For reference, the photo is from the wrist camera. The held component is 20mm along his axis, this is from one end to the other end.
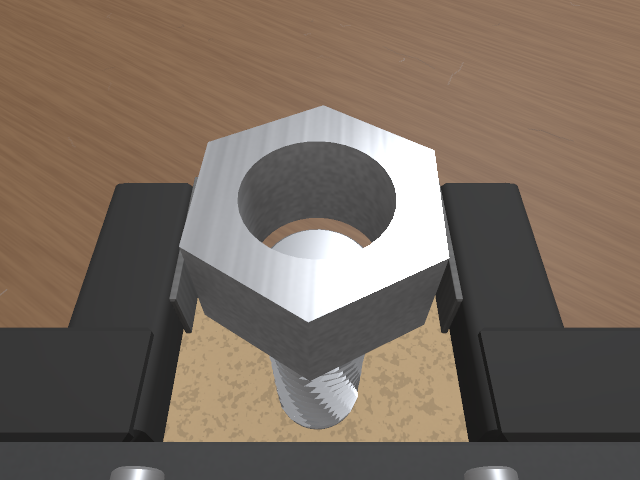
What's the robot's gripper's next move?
It's lined up and straight, so push it straight on.

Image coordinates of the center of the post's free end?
(317, 273)

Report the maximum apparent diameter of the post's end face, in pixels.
112 px

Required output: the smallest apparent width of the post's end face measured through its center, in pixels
94 px

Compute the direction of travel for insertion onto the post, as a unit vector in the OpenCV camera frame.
[0.00, 0.60, 0.80]

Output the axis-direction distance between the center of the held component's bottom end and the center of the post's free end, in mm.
2.3 mm

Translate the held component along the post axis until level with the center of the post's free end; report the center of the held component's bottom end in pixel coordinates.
(317, 274)

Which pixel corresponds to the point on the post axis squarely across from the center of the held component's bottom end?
(317, 267)
